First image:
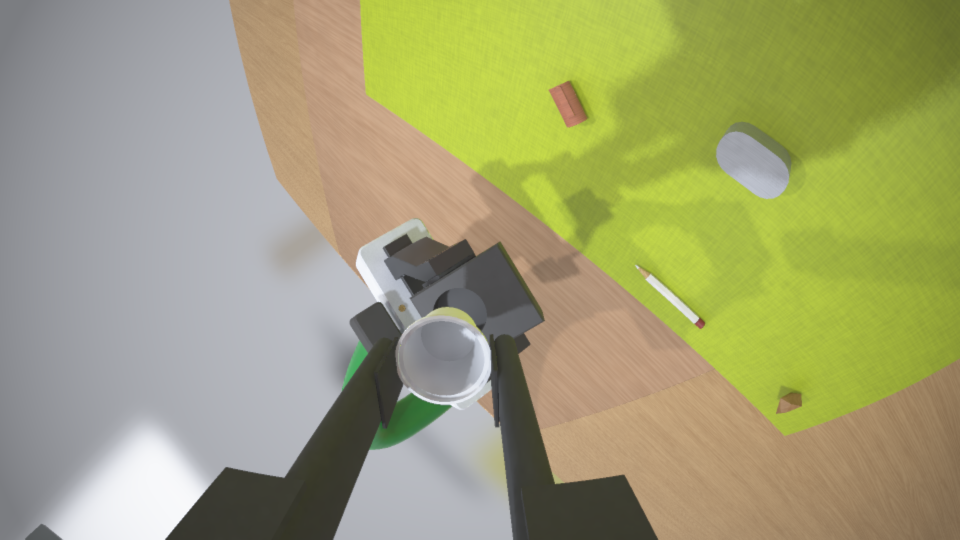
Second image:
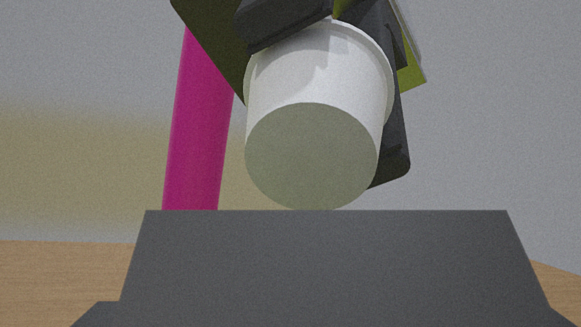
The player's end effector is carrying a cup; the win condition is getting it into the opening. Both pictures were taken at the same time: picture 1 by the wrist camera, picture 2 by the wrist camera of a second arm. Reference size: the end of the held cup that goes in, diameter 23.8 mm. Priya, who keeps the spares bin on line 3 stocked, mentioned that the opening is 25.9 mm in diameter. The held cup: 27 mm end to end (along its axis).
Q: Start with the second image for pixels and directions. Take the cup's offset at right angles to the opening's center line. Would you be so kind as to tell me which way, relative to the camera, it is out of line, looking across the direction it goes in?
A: Toward the camera
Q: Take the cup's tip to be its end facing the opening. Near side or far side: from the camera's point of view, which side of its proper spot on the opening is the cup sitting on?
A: Near side
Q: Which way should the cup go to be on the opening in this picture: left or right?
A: left
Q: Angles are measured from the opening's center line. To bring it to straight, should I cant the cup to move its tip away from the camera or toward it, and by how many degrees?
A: Tip away from the camera, 4°
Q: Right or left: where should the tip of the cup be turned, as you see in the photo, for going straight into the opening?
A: right
